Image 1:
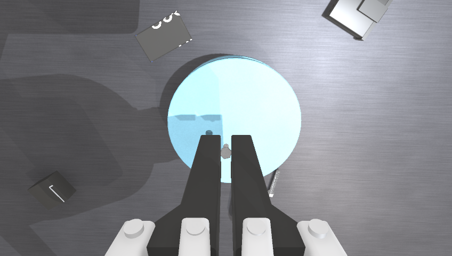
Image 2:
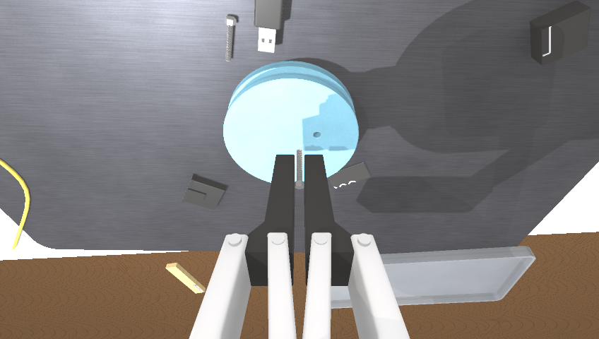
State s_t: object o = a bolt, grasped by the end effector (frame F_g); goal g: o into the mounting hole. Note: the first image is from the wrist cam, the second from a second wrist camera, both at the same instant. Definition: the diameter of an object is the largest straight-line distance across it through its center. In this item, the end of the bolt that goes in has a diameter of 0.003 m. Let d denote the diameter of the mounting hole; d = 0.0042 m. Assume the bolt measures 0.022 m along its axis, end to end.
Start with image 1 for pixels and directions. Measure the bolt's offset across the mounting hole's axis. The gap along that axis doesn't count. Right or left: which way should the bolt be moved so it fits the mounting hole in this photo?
left
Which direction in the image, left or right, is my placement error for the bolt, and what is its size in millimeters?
Right, 10.2 mm
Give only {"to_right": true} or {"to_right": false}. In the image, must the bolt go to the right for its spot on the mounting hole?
{"to_right": false}
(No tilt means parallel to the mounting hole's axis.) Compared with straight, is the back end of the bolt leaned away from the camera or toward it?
Toward the camera
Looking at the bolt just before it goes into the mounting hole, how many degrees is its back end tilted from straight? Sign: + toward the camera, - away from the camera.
+18°
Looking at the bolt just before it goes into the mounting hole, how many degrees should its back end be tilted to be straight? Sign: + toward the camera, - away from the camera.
-18°
